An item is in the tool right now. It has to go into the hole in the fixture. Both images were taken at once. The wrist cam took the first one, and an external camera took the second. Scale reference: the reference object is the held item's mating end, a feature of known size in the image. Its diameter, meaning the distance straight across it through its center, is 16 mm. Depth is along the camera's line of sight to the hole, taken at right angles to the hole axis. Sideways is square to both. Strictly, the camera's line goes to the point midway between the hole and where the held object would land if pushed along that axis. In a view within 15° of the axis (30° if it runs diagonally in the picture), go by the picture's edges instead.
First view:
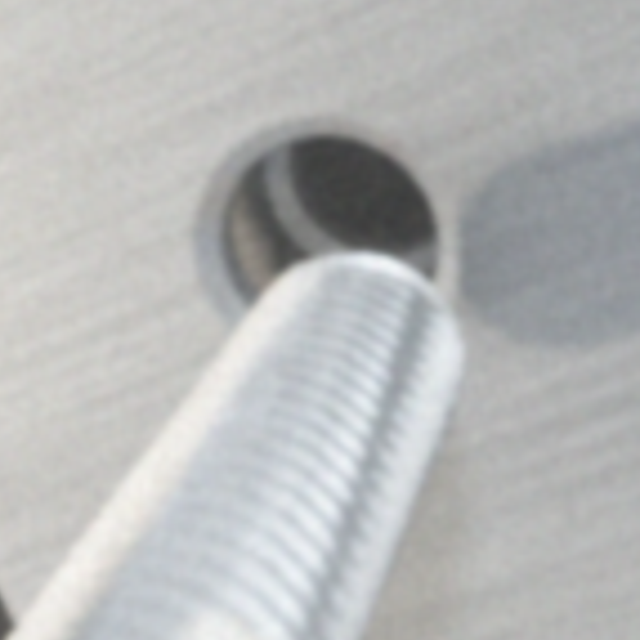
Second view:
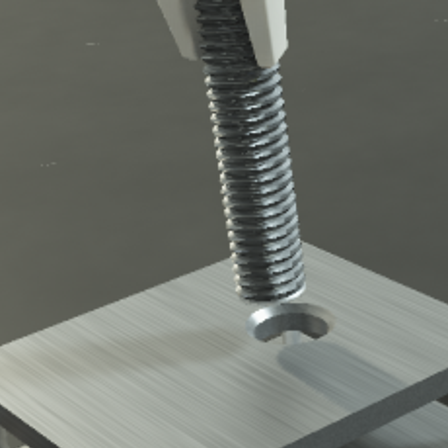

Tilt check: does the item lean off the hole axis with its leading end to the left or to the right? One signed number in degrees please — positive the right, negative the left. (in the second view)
3
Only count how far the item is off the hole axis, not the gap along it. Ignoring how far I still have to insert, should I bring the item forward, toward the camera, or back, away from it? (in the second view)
I should bring it back.
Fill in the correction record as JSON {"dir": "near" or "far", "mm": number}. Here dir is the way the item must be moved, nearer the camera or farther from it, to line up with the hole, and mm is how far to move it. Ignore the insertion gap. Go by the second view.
{"dir": "far", "mm": 5.4}
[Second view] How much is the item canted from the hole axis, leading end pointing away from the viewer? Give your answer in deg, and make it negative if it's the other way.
-2
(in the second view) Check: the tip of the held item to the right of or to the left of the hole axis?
left
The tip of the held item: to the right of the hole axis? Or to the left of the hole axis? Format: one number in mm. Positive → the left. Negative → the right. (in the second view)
3.7
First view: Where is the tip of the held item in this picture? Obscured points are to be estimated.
x=360, y=353
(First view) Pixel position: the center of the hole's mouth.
x=324, y=249
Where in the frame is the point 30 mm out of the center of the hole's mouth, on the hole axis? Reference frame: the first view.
x=237, y=378
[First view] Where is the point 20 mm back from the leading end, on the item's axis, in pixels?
x=294, y=469
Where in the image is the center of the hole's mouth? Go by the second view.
x=290, y=323
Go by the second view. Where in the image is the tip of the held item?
x=271, y=292
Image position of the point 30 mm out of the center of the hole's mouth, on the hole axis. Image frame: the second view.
x=282, y=198
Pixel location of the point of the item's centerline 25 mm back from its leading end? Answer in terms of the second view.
x=257, y=184
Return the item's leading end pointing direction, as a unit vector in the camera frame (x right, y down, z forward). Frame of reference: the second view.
[0.13, 0.85, 0.51]
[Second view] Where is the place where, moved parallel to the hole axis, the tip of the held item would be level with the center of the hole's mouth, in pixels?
x=275, y=335
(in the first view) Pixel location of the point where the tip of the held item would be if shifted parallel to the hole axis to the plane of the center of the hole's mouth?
x=382, y=310
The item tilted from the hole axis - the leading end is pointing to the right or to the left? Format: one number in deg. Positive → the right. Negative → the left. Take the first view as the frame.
1
